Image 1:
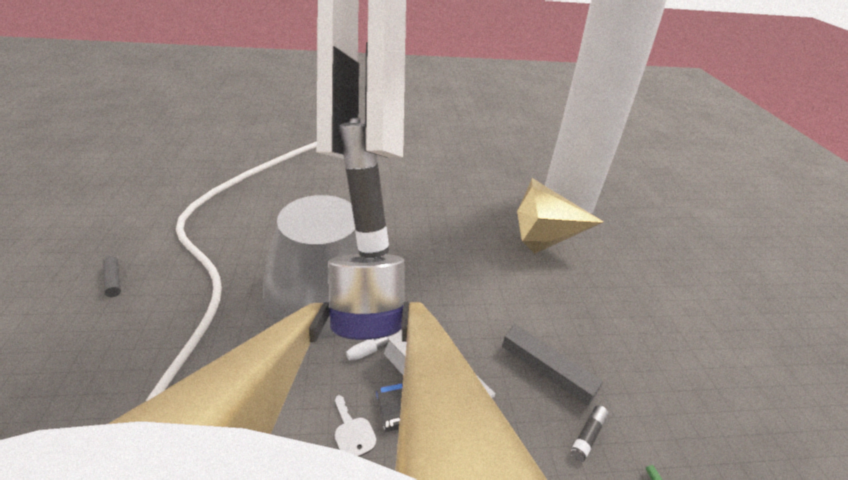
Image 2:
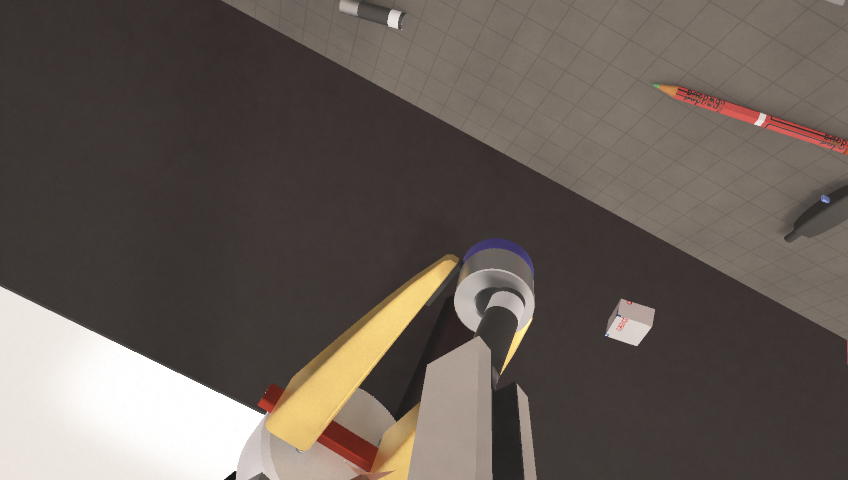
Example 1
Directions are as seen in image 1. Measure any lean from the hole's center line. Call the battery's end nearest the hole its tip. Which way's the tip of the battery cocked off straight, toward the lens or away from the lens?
Away
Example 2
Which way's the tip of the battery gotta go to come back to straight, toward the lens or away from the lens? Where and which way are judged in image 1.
Toward
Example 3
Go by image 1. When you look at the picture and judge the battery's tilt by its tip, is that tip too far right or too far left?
The tip is too far right.
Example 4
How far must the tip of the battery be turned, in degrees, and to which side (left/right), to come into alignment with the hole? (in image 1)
7 degrees, left
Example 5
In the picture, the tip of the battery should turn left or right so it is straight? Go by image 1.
left
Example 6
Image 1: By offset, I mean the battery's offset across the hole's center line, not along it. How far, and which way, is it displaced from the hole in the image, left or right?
2.7 mm right
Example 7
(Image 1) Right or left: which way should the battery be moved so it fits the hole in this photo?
left
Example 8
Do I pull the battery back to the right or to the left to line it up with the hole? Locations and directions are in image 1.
left
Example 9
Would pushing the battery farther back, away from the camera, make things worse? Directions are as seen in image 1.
Yes
